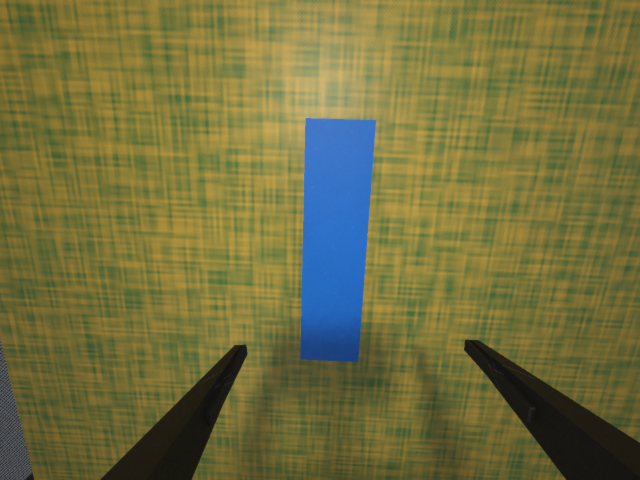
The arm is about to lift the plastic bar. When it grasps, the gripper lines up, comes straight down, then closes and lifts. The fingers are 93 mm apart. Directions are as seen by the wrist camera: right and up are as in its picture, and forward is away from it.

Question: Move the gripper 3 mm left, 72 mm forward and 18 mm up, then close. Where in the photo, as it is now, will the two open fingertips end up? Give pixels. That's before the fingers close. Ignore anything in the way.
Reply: [272, 280] and [400, 276]

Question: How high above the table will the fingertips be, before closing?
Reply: 9 mm

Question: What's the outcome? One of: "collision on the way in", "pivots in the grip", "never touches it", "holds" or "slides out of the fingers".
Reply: holds
